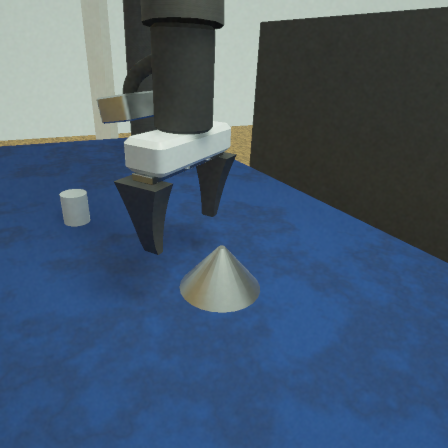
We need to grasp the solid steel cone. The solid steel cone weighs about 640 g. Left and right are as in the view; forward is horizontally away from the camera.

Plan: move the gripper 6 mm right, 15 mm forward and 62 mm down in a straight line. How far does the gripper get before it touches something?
About 50 mm
